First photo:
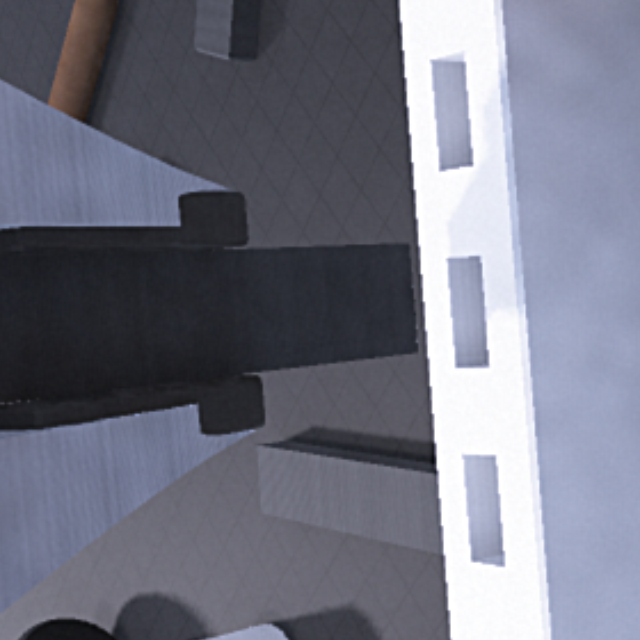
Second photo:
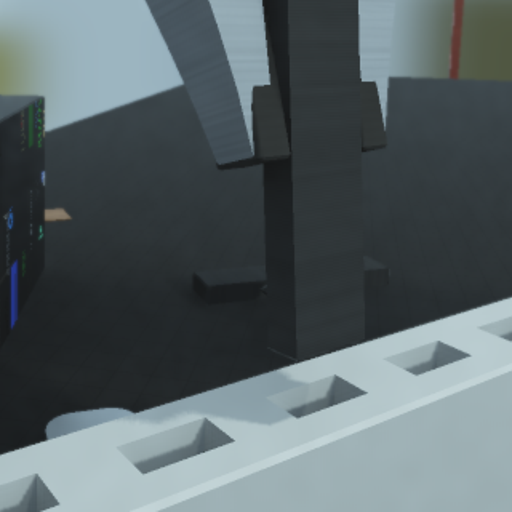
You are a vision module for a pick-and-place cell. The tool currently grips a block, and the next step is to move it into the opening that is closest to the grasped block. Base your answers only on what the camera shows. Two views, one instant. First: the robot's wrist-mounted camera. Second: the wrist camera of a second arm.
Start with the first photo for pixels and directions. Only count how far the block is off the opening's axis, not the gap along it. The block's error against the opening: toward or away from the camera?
Away
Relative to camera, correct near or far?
Near
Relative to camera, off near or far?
Far
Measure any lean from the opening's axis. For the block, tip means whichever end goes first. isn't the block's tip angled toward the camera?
no
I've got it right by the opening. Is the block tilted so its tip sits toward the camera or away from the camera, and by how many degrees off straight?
Tip away from the camera, 6°
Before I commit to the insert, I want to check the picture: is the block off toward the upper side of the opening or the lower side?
It's off toward the upper side in the picture.
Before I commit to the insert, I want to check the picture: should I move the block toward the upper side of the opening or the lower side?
Move it toward the lower side in the picture.
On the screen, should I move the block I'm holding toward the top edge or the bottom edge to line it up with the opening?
bottom
